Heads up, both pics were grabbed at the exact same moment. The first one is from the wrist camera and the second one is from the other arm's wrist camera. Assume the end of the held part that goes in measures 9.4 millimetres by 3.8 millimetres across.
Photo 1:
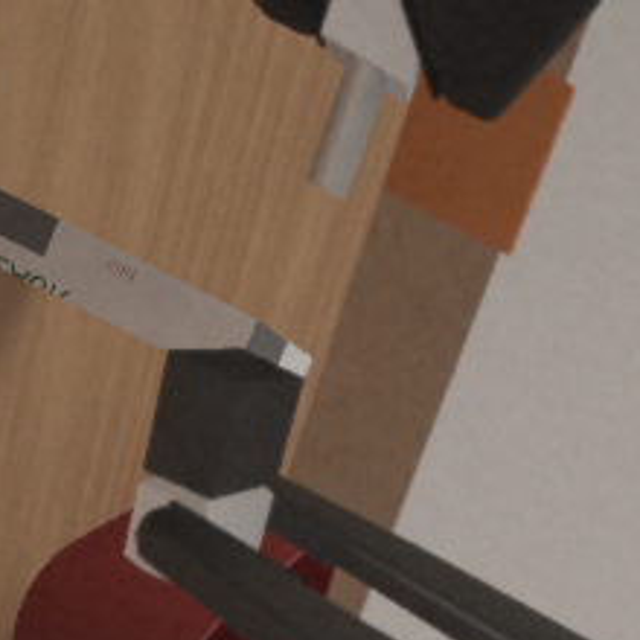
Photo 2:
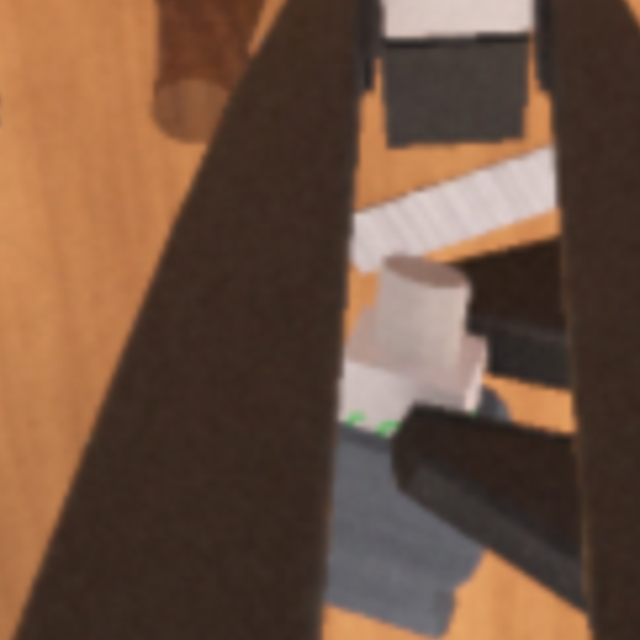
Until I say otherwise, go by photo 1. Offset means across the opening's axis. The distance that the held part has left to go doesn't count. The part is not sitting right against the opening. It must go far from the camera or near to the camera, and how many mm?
Near to the camera, by 1.2 mm.

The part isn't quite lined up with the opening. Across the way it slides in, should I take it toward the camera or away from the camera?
toward

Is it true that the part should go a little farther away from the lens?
No

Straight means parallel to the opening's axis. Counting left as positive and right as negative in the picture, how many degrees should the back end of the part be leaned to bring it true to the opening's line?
5°

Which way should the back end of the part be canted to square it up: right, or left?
It should be canted left.

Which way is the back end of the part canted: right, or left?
It's canted right.

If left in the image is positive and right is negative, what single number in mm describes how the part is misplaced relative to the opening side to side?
-3.7 mm

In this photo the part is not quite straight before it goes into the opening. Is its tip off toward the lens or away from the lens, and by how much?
Toward the lens, 3°

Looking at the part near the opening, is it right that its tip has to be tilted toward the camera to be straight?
No
